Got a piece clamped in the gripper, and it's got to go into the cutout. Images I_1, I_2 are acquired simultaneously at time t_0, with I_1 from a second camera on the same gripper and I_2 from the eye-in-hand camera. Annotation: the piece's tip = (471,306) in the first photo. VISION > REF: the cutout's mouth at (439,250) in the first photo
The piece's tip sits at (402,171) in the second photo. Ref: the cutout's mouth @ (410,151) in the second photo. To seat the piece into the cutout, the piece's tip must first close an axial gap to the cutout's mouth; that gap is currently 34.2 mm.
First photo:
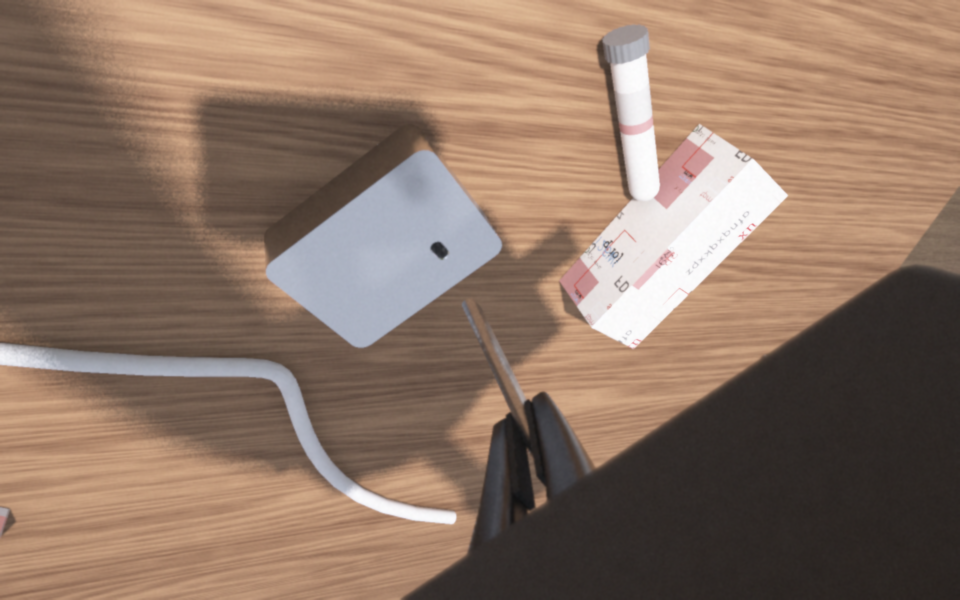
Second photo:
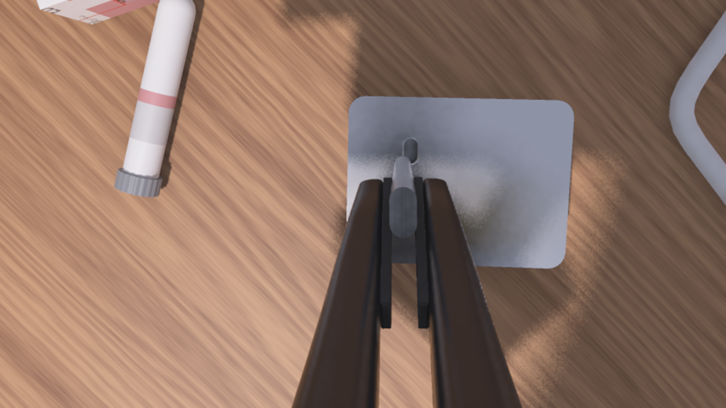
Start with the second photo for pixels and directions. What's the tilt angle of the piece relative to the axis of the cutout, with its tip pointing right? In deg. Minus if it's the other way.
0

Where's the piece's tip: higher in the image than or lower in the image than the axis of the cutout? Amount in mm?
2.7 mm lower

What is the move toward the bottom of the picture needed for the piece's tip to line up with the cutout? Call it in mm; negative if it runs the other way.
-2.7

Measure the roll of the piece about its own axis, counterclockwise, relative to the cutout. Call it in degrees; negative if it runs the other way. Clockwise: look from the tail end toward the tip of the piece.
3
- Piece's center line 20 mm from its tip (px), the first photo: (494,355)
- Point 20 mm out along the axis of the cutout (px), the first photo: (456,287)
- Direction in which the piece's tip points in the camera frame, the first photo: [-0.30, -0.60, 0.74]
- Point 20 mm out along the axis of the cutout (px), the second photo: (411,155)
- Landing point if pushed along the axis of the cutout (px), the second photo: (402,160)
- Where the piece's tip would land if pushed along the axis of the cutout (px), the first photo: (440,241)

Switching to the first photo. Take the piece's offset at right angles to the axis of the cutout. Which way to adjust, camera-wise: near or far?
Far.

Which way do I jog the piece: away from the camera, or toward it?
away
